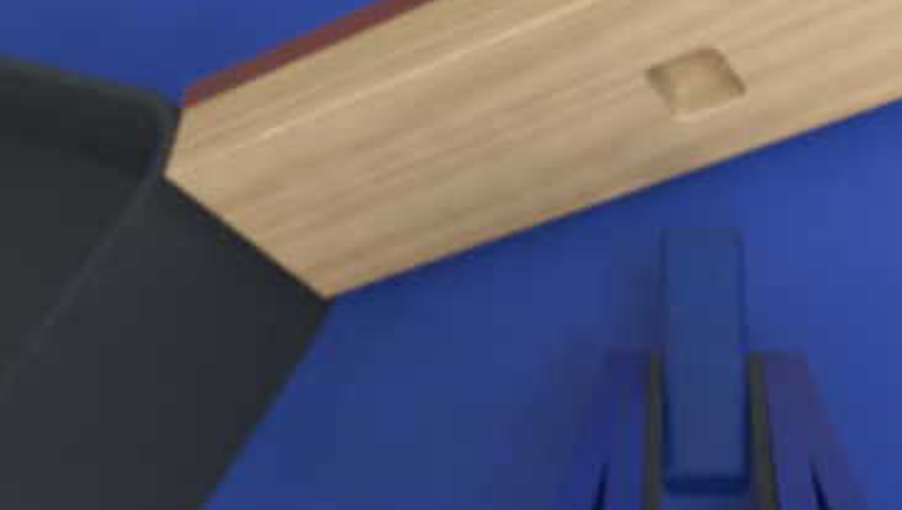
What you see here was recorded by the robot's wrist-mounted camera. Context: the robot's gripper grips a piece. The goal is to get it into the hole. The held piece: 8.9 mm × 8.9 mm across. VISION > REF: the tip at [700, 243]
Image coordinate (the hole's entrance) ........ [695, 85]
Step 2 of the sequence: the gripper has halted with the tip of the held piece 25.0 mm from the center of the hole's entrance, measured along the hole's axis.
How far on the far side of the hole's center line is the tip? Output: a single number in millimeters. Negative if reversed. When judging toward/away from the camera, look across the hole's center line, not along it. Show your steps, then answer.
Tip at [700, 243], hole at [695, 85]
Gap along the axis ≈ 25.0 mm
Pushed straight in, it lands at [697, 81]
Its miss has a component of 3.6 px closer to the camera
Scale that way ≈ 5.73 px/mm
Offset = 3.6 / 5.73 = 0.6 mm
Answer: -0.6

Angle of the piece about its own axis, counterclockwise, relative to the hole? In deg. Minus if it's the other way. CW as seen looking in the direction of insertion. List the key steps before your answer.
Across its tip, its midline runs from [664, 243] to [736, 242]
Matched to the hole, that would run from [669, 250] to [732, 235]
So it's rolled about 28° clockwise
Answer: -28

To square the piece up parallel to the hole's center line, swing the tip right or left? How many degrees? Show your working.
Tip at [700, 243]
20 mm back along its center line: [705, 414]
If it were straight, that would be at [703, 398]
The difference has a component of 1.6 px right
At about 9.64 px/mm, that's 1.6 / 9.64 = 0.2 mm
Its tail end leans asin(0.2 / 20) = 1° that way, so its tip points left
Answer: right, 1°

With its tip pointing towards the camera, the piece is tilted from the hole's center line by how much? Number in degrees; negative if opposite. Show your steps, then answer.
If it were straight, the piece would be seen about 53° from end-on
It's seen about 64° from end-on
Its tail end leans 64 - 53 = 11° farther from the camera, so its tip points closer to the camera
Answer: 11
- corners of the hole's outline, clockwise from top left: [640, 73], [713, 45], [749, 96], [678, 122]
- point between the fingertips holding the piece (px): [704, 365]
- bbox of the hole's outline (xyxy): [640, 45, 749, 122]
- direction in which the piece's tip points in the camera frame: [-0.01, -0.91, 0.42]
